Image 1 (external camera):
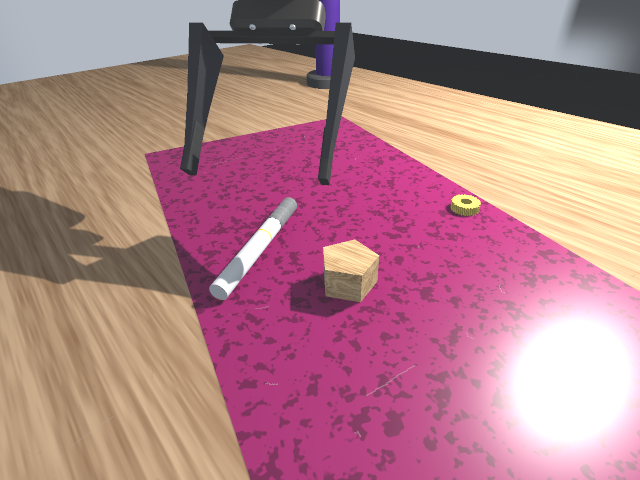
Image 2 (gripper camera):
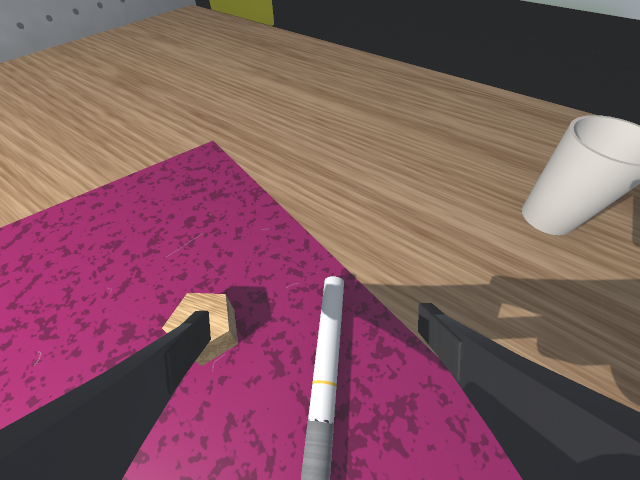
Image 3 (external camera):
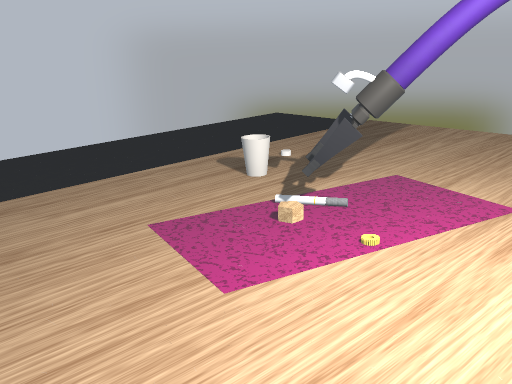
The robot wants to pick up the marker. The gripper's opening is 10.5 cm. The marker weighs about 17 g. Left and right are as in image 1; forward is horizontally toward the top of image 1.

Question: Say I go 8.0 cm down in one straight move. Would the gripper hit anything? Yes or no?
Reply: Yes
